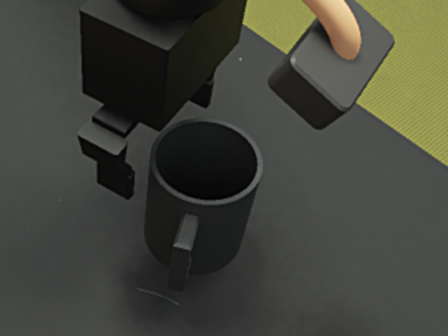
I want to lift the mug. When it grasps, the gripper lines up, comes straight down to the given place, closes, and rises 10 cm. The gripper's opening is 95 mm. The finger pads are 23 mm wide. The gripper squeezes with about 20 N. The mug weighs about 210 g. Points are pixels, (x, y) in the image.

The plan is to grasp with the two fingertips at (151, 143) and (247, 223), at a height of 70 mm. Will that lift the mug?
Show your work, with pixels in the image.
Way in: clear.
The fingers overlap it by 21 mm from their tips.
Width at the pads: 76 mm
Once gripped, the pads press on it head-on.
Weight: about 210 g
Center of mass: (196, 209), 4 mm horizontally from the middle of where it's gripped
The pads can hold that.
Answer: Yes.
